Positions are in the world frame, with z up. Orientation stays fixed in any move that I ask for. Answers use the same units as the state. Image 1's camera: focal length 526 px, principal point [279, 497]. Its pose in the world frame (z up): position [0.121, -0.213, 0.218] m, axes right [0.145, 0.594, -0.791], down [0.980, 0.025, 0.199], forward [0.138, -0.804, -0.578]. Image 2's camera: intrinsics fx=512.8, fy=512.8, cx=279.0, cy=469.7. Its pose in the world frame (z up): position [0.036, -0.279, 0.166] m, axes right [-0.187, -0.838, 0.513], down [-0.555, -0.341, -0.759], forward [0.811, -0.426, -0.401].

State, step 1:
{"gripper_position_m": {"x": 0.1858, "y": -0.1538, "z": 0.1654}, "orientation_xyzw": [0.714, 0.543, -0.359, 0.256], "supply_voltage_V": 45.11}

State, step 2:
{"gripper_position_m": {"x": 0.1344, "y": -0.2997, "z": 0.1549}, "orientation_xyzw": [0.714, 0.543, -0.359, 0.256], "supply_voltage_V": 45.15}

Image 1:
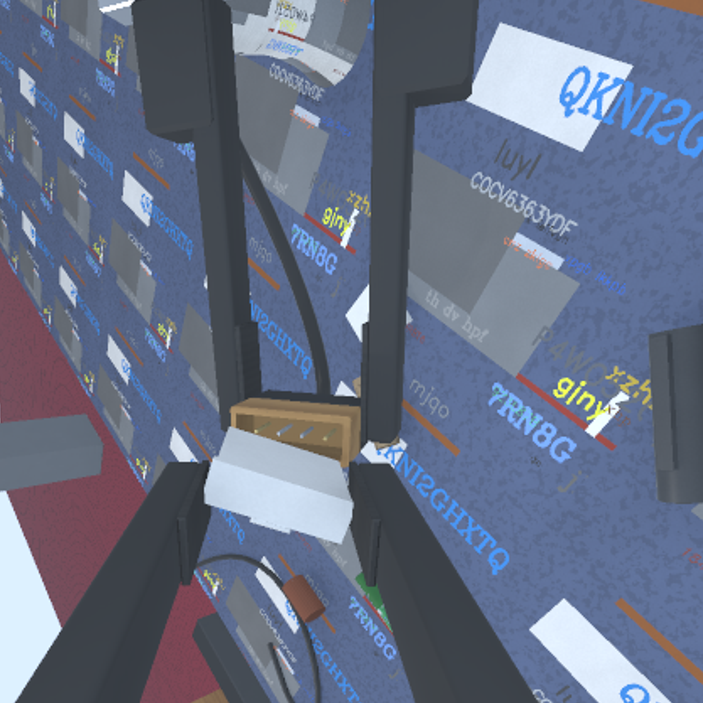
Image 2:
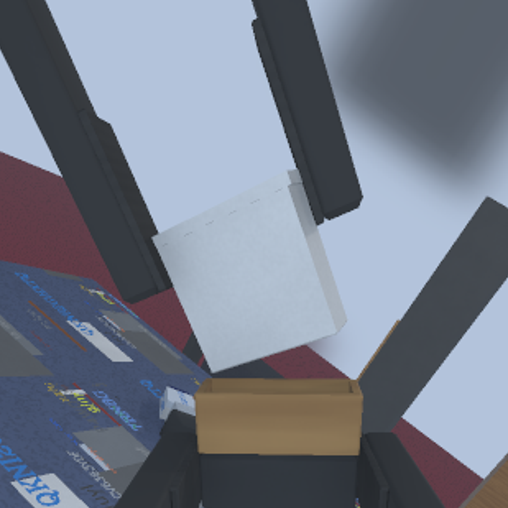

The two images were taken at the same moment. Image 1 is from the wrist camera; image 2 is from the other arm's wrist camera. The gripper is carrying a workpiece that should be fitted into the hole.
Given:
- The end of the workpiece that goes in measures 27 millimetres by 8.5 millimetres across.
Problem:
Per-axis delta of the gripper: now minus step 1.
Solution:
{"x": -0.0514, "y": -0.1459, "z": -0.0105}
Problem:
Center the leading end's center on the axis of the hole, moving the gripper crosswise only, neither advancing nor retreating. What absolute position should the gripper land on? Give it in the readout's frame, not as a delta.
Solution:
{"x": 0.1305, "y": -0.2988, "z": 0.1552}
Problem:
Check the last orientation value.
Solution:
[0.714, 0.543, -0.359, 0.256]
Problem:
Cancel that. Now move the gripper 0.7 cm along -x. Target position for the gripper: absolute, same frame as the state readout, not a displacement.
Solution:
{"x": 0.1274, "y": -0.2997, "z": 0.1549}
